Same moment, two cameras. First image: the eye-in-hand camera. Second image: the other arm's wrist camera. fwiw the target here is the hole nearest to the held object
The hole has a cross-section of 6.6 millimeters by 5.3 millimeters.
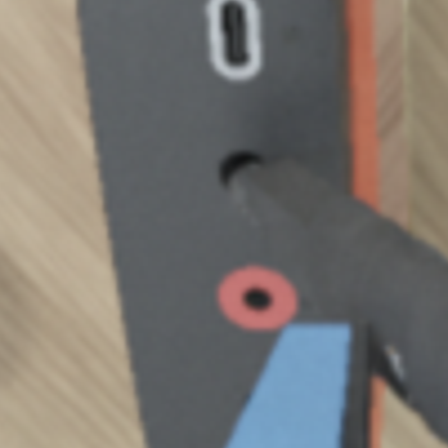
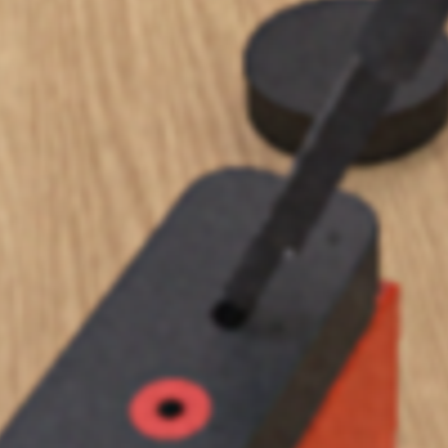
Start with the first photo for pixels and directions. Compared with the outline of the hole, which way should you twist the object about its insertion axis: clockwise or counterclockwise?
Twist it clockwise.
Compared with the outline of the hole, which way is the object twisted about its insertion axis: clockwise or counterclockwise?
It's twisted counterclockwise.
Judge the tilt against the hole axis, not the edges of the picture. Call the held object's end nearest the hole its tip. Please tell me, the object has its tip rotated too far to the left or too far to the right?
Too far to the left.
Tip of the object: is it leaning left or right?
Left.
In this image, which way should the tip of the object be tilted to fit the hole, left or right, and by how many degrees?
Right, 16.1 degrees
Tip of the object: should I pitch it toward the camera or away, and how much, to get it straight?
Toward, 25.4°
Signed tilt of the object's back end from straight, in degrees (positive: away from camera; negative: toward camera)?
-25.4°
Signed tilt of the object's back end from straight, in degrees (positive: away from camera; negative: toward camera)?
-25.4°
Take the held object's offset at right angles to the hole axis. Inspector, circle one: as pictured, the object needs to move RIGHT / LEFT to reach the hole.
Left
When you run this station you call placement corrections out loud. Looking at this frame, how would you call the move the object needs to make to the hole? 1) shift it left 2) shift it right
1
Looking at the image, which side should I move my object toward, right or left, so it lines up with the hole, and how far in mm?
Left, 1.2 mm
